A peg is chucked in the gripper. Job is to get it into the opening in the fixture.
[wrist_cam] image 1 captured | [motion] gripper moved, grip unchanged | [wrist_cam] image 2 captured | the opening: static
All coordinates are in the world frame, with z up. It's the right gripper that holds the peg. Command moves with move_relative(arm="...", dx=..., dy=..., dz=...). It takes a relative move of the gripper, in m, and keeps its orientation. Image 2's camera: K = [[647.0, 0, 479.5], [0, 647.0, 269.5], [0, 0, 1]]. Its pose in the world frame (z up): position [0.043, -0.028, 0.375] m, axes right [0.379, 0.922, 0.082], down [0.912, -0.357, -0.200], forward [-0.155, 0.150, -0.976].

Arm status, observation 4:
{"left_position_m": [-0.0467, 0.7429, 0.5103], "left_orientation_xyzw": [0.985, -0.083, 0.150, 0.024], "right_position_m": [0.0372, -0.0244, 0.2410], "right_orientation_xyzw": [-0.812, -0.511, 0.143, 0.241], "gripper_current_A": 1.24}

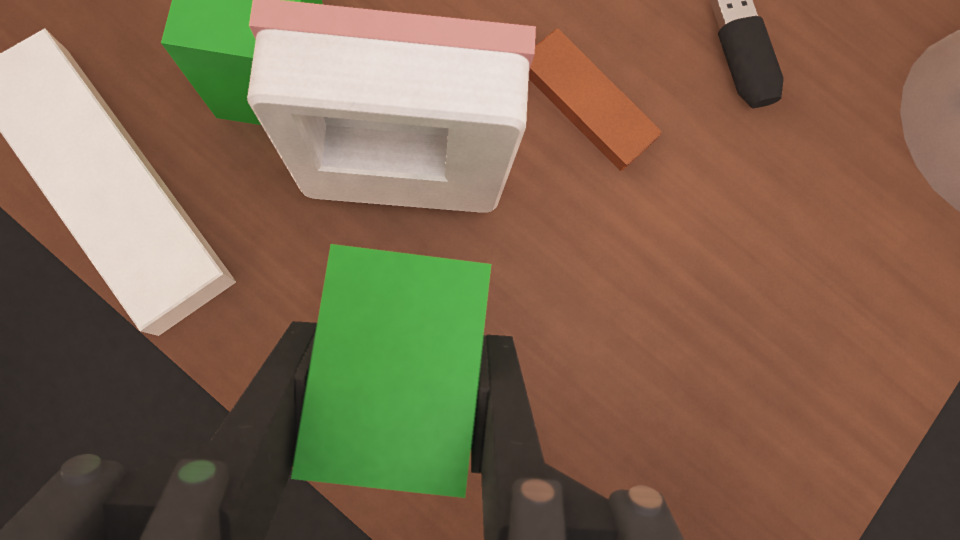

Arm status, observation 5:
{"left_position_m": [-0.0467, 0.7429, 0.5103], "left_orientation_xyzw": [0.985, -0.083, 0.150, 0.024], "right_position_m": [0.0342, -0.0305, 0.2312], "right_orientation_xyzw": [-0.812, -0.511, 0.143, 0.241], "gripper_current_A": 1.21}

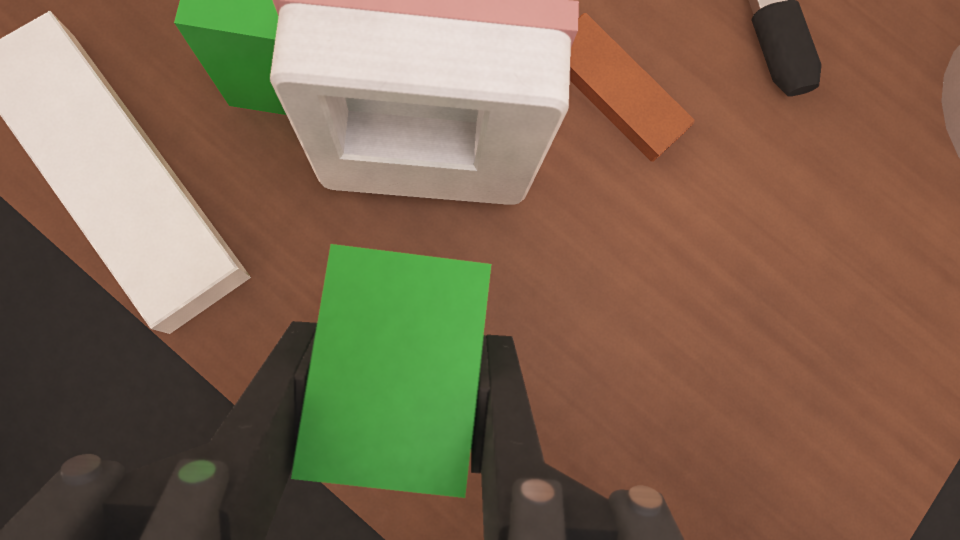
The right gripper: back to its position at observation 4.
move_relative(arm="right", dx=0.0030, dy=0.0061, dz=0.0098)
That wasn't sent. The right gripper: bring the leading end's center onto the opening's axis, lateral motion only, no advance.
move_relative(arm="right", dx=-0.0017, dy=-0.0034, dz=0.0037)
